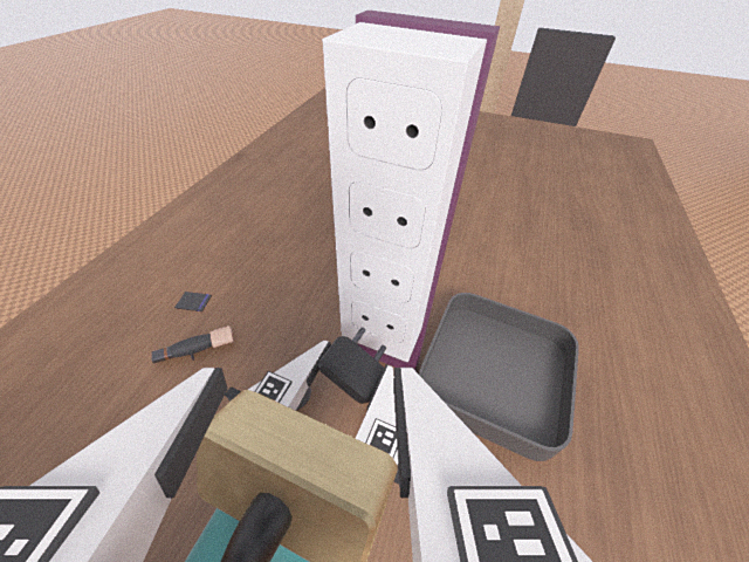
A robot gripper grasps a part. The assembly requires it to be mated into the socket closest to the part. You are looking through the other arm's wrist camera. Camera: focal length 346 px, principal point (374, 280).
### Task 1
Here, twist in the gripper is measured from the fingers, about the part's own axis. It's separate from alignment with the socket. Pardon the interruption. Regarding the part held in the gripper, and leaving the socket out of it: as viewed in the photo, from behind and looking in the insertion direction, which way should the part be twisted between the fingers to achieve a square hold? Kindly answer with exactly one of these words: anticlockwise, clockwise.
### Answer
anticlockwise

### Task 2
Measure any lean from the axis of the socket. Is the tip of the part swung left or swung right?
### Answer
It's swung right.

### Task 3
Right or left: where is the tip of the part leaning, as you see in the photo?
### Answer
right

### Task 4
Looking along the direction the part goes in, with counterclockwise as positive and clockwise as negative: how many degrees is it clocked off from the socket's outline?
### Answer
-28°

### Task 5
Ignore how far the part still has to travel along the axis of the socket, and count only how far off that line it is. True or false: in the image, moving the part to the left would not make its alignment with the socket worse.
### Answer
True

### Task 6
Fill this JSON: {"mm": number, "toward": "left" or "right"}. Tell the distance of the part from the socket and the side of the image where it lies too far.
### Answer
{"mm": 2.6, "toward": "right"}

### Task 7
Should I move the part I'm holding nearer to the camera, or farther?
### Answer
I should move it nearer.

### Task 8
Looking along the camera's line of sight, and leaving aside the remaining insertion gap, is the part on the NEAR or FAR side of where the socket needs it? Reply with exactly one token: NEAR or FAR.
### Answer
FAR

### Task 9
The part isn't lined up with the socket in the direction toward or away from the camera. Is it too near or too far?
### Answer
Too far
